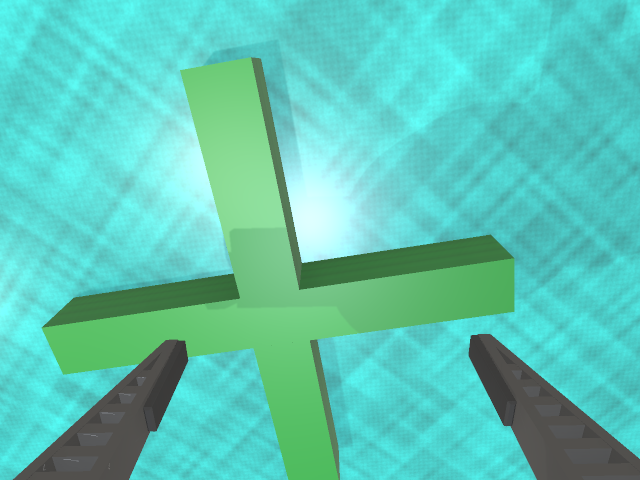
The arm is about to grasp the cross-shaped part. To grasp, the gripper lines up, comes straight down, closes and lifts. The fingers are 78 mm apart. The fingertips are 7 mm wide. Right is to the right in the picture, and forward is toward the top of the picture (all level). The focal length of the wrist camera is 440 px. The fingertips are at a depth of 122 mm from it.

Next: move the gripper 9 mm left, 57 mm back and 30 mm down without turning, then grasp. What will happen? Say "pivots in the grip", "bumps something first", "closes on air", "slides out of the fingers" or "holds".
holds

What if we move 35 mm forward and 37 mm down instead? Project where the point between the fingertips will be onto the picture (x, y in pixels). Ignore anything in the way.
(326, 189)

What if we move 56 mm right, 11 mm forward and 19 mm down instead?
(509, 282)

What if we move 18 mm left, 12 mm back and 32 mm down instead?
(275, 322)

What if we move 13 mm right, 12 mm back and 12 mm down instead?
(367, 355)

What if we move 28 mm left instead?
(225, 347)
